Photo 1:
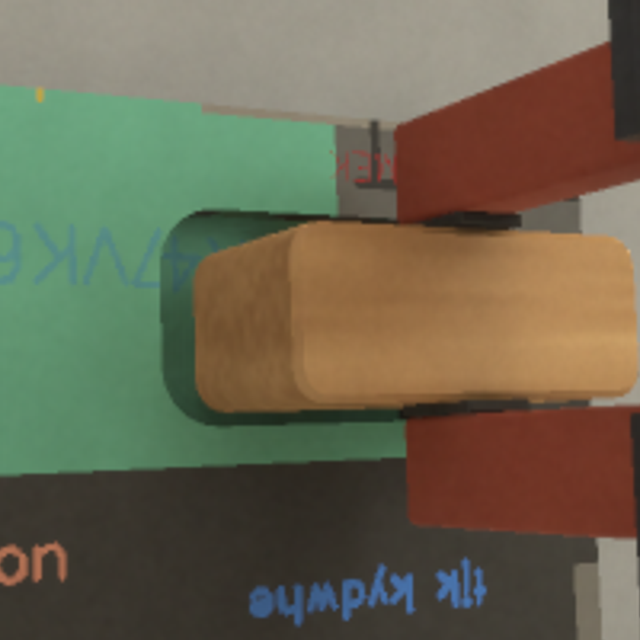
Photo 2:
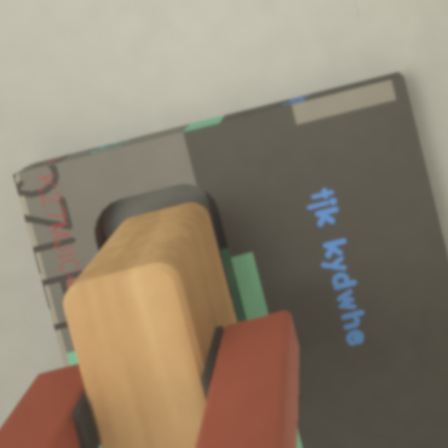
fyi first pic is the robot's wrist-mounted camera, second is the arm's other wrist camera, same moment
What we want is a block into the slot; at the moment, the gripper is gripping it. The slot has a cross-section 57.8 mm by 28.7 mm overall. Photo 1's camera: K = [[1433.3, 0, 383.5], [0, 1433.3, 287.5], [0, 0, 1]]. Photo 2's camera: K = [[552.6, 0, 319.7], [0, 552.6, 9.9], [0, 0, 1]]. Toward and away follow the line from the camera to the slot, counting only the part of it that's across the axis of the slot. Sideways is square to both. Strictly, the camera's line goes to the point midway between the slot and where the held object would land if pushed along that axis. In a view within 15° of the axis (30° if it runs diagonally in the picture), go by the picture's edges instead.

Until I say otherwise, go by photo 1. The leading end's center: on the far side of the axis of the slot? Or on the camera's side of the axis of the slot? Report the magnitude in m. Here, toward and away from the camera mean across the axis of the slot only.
0.0004 m to the camera's side
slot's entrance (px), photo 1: (356, 318)
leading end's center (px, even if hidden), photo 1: (360, 333)
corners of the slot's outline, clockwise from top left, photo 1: (158, 206), (521, 225), (530, 417), (162, 428)
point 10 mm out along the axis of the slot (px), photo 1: (393, 312)
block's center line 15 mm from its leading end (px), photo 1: (417, 323)
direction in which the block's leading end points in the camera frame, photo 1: [-0.51, 0.11, 0.86]
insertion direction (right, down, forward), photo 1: [-0.51, 0.11, 0.86]
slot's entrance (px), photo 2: (180, 313)
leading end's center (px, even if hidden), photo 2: (188, 314)
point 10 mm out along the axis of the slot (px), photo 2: (169, 340)
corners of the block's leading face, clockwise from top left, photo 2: (120, 222), (202, 202), (254, 403), (173, 424)
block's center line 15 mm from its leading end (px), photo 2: (172, 357)
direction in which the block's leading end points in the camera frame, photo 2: [-0.02, -0.03, 1.00]
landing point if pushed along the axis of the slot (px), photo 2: (189, 311)
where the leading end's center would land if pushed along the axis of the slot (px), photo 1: (356, 333)
